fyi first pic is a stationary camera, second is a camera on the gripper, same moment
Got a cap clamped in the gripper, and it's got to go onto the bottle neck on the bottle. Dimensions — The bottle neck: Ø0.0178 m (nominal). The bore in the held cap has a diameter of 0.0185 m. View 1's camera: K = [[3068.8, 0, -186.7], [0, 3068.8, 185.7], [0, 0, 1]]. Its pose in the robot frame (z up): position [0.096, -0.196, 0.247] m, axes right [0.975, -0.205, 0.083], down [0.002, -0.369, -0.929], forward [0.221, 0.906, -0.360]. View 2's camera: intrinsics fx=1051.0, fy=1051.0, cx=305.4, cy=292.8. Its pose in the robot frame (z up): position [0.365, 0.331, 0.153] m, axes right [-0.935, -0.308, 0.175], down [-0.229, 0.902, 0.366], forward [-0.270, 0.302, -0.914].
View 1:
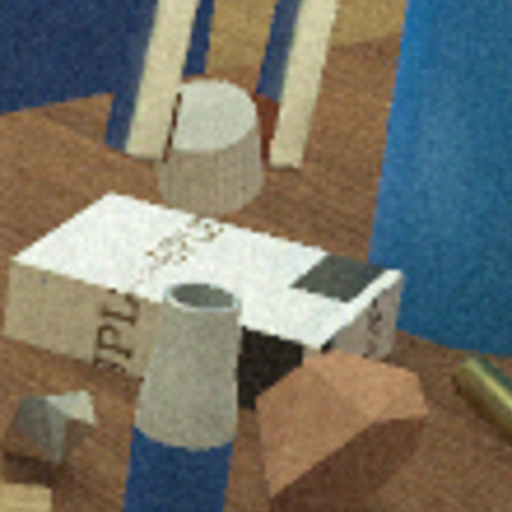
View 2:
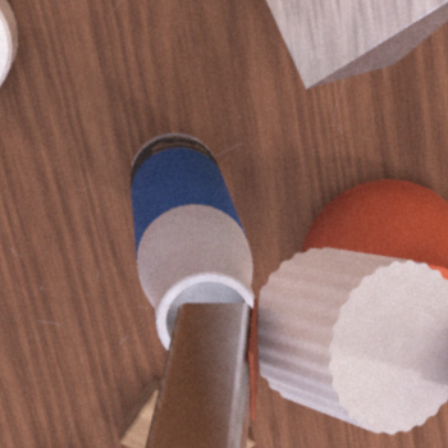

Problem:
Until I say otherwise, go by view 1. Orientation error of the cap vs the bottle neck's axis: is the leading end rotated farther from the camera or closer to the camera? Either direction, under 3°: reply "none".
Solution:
farther

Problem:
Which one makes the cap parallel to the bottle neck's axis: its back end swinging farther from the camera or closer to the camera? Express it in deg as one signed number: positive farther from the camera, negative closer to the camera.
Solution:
24.3

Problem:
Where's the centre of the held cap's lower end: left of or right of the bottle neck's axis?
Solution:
left

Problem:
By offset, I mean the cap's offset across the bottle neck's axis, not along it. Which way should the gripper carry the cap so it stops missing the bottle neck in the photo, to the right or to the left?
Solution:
It should carry it to the right.

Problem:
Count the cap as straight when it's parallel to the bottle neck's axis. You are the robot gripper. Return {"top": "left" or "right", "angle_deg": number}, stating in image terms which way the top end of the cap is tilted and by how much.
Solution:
{"top": "left", "angle_deg": 10.6}

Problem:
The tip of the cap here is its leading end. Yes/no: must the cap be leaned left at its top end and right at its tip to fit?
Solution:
no

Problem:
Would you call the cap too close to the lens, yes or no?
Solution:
Yes
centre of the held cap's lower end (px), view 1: (210, 180)
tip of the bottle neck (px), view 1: (202, 296)
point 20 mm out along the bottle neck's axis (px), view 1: (214, 213)
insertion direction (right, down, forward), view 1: [-0.08, 0.93, 0.36]
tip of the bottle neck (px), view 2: (208, 320)
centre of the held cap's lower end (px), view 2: (318, 325)
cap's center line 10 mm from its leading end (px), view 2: (360, 337)
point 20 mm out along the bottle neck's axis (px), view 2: (219, 371)
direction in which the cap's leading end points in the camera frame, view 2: [-0.55, -0.12, 0.83]
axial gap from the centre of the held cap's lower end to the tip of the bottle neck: 34.1 mm
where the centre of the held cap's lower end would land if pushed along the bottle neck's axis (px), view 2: (281, 247)
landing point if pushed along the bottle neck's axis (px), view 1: (190, 326)

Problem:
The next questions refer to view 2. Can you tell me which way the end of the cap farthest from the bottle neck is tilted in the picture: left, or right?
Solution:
Right
